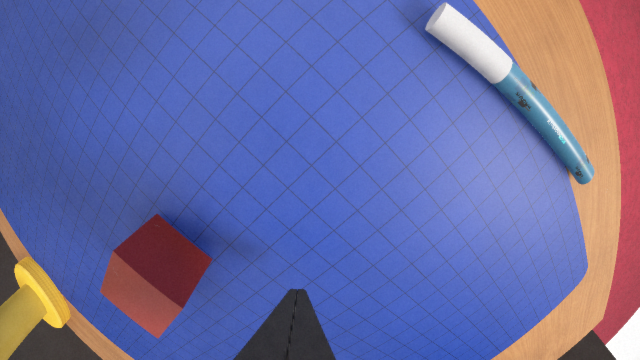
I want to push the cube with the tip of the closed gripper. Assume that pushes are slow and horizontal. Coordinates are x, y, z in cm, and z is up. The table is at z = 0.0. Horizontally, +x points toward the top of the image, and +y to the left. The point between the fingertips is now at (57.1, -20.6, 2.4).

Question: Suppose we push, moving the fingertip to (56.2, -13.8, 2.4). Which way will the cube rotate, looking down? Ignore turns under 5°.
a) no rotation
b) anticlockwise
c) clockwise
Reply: a
